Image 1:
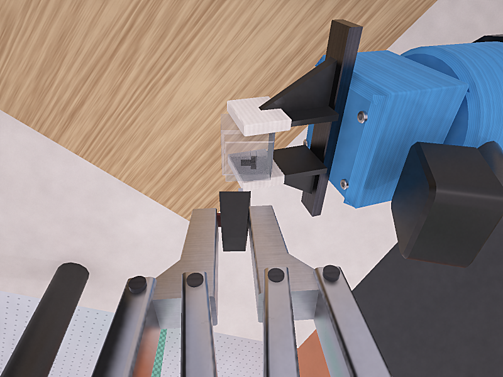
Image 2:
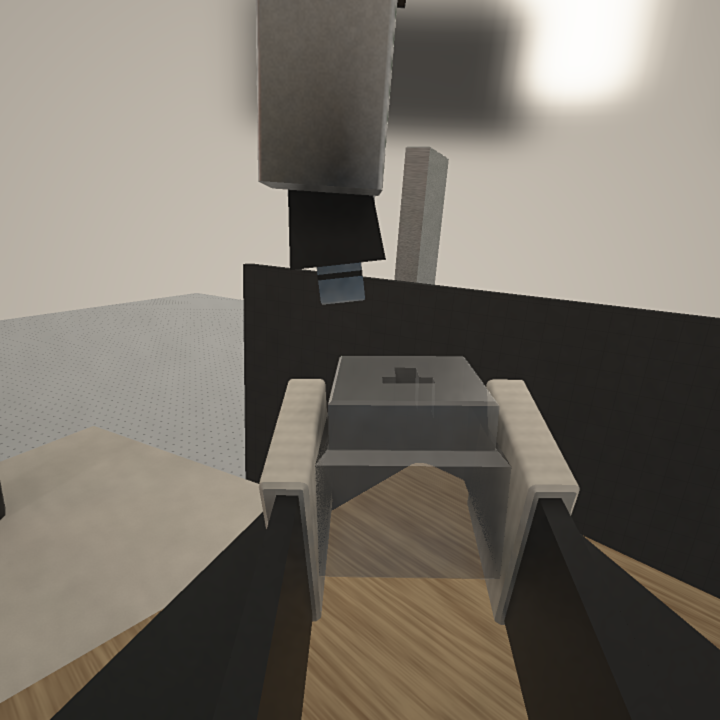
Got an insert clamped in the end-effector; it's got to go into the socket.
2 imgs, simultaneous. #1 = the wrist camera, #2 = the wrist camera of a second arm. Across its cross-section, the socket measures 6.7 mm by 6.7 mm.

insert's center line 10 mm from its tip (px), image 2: x=335, y=227
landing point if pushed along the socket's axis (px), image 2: x=344, y=362
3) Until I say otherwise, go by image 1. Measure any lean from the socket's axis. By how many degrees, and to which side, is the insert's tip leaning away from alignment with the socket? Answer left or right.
4 degrees, right
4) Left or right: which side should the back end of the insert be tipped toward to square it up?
Right
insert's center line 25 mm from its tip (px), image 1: x=234, y=243
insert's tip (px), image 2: x=343, y=300
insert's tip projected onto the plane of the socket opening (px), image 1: x=234, y=179
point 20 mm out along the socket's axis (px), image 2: x=411, y=218
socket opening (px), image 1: x=248, y=162
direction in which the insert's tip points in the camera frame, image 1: [0.00, -0.69, 0.72]
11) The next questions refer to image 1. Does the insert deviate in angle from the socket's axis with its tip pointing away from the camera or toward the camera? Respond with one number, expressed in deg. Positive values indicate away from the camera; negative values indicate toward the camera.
-6
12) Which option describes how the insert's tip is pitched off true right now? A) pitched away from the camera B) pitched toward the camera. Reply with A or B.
B
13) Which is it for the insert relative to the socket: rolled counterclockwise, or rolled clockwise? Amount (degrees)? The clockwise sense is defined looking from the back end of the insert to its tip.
counterclockwise, 2°
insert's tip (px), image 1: x=235, y=193
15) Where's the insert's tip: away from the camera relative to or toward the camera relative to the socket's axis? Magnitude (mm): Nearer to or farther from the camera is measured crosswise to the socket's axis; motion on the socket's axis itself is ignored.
away, 8.1 mm
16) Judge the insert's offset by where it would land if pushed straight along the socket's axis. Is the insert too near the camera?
No
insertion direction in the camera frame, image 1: [-0.07, -0.61, 0.79]
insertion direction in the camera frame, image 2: [0.00, 0.96, 0.28]
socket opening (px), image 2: x=406, y=375
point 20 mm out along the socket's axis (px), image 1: x=252, y=193
